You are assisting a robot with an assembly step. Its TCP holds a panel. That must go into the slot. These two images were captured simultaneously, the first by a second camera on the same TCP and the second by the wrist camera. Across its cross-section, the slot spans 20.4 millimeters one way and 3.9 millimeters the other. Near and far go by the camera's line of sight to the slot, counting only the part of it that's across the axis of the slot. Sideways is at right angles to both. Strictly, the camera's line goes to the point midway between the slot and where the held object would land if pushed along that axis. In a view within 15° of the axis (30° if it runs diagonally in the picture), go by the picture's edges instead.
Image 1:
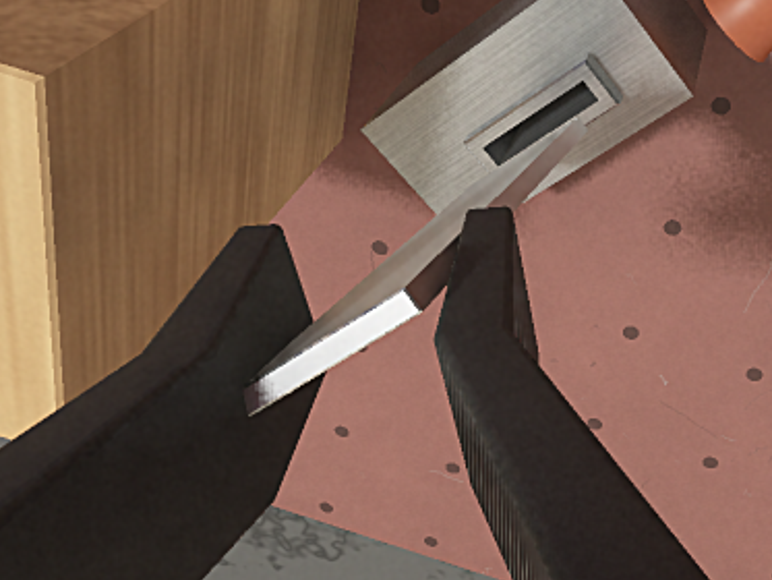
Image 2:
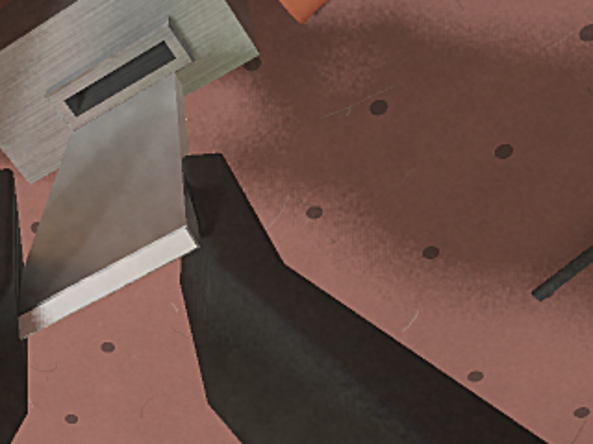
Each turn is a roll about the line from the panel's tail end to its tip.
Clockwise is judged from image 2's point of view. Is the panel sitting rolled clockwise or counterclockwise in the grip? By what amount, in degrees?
counterclockwise, 28°

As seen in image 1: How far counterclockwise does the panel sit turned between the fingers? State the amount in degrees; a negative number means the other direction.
28
